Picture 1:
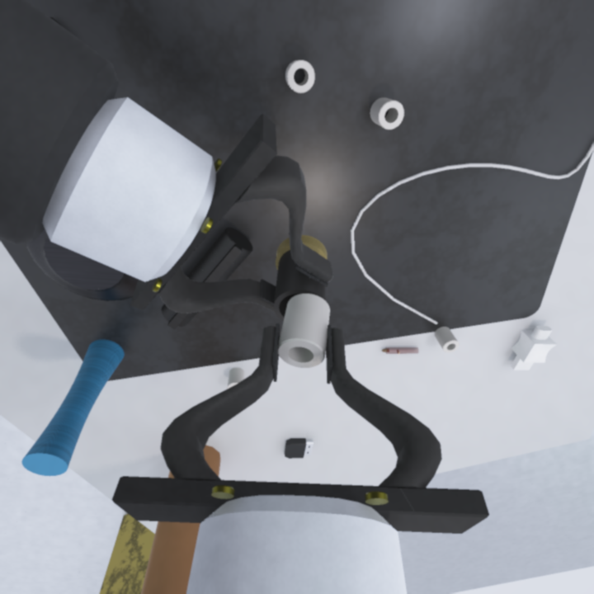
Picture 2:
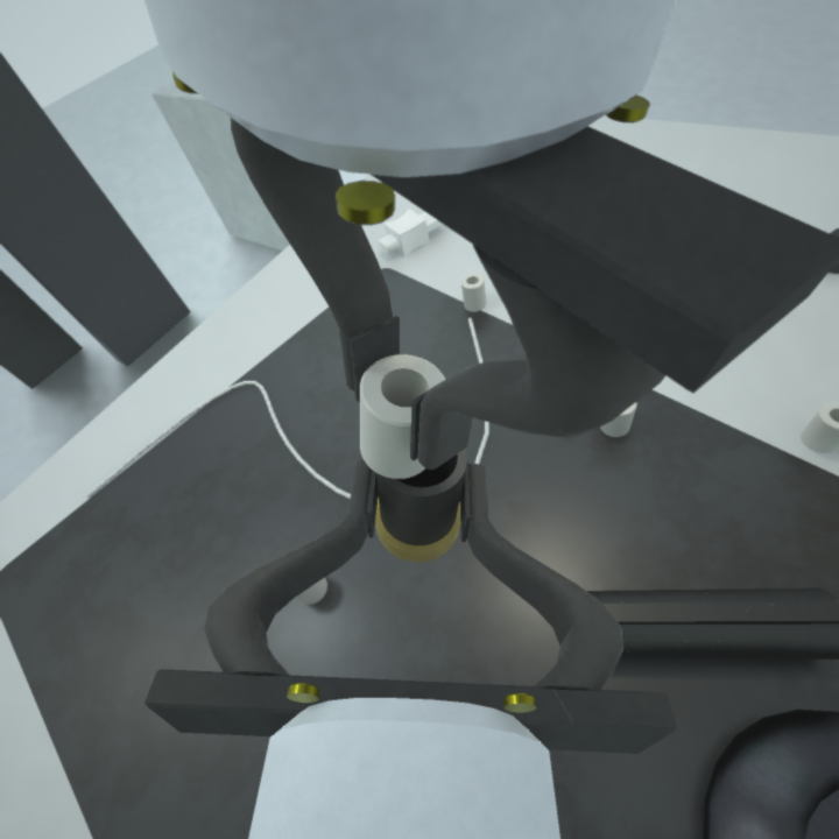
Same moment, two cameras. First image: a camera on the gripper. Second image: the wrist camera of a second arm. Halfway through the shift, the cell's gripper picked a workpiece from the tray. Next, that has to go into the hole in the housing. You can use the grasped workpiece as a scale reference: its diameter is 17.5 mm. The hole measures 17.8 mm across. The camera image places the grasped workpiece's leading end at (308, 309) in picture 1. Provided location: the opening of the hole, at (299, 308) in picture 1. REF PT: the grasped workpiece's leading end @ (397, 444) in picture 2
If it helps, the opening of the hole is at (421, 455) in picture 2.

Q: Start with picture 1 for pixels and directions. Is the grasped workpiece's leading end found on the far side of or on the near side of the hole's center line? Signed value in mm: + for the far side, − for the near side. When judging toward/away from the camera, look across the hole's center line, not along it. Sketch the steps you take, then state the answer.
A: Picture 1: leading end at (308, 309), hole at (299, 308)
Picture 2: leading end at (397, 444), hole at (421, 455)
Let g be the gap along the axis, d the offset away from picture 1's camera, and s the offset to the right in picture 1
s ≈ 3.6 mm
In picture 1 it looks 0.1 mm out along the axis: 0.72 g + 0.69 d - 0.01 s = 0.1
In picture 2 it looks -5.7 mm across the axis (right is positive): 0.74 d - 0.67 s = -5.7
Solving: g = 4.4 mm, d = -4.4 mm
Answer: -4.4
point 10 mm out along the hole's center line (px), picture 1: (299, 326)
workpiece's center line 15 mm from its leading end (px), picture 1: (303, 337)
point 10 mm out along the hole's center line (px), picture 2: (422, 431)
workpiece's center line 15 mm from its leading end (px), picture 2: (402, 409)
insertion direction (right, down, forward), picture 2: [-0.03, 0.61, 0.79]
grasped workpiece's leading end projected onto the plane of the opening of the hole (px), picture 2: (397, 455)
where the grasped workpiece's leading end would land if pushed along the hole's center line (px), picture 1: (308, 301)
